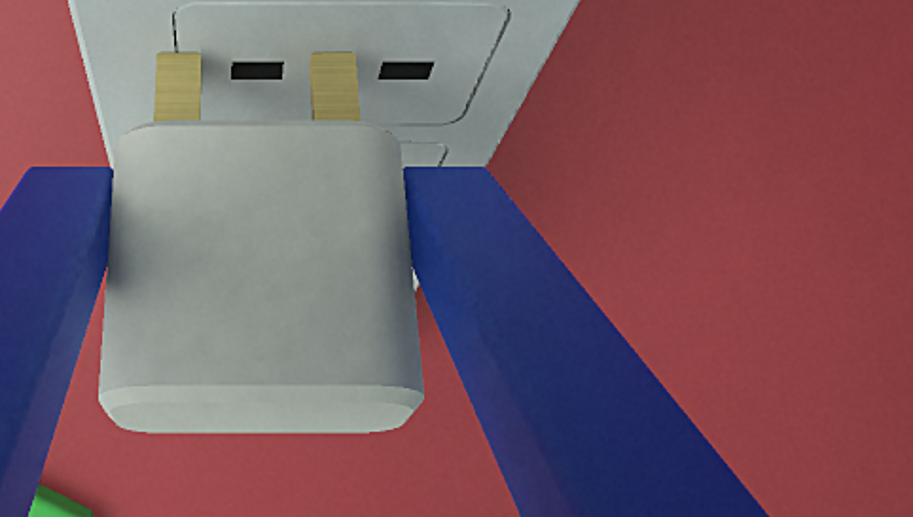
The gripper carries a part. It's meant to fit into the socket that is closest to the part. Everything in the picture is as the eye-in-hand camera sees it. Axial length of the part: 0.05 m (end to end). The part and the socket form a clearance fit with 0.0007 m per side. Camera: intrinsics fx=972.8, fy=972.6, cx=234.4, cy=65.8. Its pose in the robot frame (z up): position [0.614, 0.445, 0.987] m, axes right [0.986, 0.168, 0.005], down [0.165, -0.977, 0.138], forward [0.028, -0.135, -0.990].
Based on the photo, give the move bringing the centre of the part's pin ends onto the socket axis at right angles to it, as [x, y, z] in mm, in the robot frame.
[11.6, -0.6, -3.2]
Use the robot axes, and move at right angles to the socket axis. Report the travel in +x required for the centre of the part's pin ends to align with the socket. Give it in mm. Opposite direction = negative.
11.6
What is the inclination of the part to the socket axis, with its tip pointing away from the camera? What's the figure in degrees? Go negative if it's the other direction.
0.5
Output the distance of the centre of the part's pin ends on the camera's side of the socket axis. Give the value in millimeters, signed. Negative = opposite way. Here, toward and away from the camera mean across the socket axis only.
4.9
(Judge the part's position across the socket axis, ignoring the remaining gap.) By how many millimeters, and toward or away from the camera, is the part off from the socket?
4.9 mm toward the camera.
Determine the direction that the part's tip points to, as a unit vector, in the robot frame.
[-0.13, 0.77, -0.62]
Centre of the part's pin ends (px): [255, 57]
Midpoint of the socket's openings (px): [331, 70]
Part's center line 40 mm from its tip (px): [259, 335]
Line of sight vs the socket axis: 60.7°
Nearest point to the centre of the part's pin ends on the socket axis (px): [331, 71]
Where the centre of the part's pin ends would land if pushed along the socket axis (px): [255, 56]
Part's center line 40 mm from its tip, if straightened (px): [259, 336]
